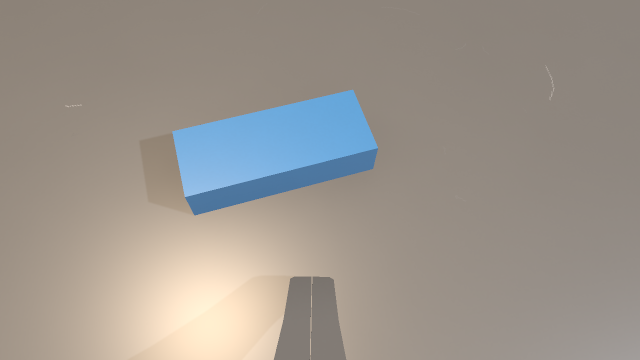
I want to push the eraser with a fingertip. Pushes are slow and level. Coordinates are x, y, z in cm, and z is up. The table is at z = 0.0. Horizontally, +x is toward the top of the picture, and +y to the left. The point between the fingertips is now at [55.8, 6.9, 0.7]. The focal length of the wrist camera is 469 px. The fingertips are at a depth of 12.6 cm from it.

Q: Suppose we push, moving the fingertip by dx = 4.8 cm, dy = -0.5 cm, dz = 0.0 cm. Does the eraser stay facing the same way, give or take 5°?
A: No.

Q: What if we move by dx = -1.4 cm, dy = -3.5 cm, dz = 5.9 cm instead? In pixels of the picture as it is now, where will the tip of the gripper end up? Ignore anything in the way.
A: [559, 264]
